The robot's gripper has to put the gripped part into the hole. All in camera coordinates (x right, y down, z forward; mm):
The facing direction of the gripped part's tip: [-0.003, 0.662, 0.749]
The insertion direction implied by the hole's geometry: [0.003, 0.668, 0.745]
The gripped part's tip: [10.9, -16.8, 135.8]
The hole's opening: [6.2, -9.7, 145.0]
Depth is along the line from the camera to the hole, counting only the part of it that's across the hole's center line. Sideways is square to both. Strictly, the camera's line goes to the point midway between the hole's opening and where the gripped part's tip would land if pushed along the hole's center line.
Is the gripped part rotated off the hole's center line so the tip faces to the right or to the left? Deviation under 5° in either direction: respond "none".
none
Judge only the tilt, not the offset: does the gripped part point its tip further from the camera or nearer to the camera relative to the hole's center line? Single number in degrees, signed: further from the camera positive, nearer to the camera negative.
0.4
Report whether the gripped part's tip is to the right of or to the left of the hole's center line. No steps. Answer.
right
